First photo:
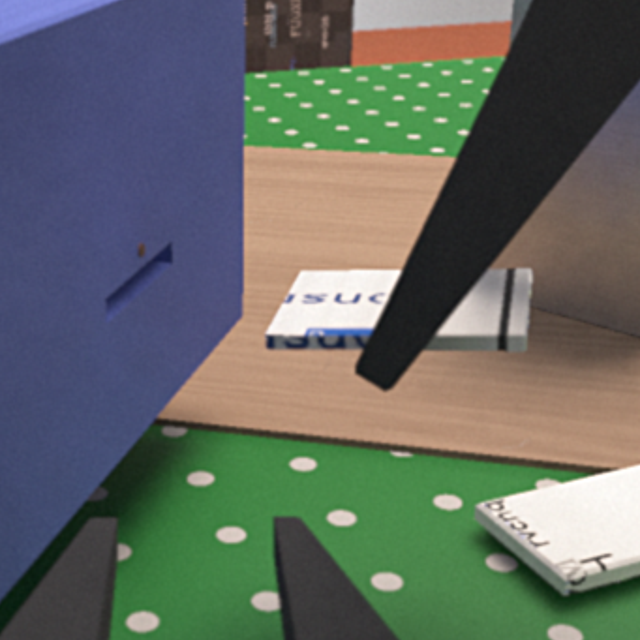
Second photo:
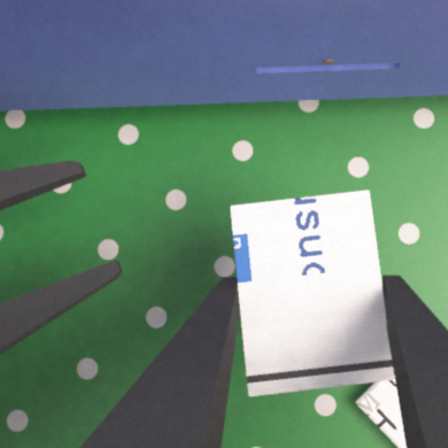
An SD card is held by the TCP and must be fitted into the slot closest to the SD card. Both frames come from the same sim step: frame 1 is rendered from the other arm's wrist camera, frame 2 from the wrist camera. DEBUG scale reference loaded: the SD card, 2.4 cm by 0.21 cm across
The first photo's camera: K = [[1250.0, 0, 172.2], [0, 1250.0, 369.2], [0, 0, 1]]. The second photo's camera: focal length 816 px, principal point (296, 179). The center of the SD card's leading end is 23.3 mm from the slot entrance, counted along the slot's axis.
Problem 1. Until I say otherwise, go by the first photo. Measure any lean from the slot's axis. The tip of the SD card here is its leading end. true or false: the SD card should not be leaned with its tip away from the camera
false
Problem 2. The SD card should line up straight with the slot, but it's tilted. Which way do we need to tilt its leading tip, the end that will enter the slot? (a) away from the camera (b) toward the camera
a
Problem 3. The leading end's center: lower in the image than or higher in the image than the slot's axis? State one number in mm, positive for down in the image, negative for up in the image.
+1.5
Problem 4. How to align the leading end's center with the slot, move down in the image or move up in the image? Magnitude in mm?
Up, 1.5 mm
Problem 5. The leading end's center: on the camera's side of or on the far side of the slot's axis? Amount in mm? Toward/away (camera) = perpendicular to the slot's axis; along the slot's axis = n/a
Camera's side, 5.6 mm
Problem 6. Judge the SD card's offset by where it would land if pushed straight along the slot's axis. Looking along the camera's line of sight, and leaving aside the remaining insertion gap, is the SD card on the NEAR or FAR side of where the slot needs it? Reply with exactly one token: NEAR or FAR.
NEAR
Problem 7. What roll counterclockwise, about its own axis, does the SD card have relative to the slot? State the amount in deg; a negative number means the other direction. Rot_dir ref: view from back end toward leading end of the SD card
0
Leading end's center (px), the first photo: (284, 308)
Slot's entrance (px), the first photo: (141, 280)
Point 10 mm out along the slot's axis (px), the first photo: (205, 287)
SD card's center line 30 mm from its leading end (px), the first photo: (512, 307)
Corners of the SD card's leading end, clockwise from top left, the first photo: (300, 271), (301, 285), (265, 349), (264, 334)
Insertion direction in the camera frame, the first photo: [-0.93, -0.13, 0.33]
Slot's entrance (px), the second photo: (327, 68)
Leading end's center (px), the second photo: (299, 198)
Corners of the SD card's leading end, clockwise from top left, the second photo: (230, 205), (368, 189), (368, 192), (231, 207)
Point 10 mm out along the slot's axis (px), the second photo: (329, 123)
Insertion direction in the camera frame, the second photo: [-0.03, -0.99, 0.13]
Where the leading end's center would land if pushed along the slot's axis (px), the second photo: (295, 68)
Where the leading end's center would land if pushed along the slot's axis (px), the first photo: (125, 288)
